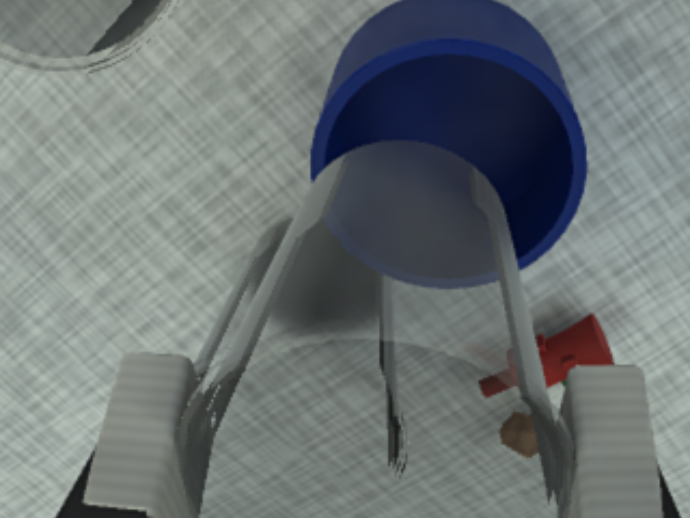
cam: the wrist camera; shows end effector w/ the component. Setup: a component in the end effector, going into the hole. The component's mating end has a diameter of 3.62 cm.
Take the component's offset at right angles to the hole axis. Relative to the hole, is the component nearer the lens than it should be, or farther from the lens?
Farther
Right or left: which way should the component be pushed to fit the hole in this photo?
It should be pushed to the right.
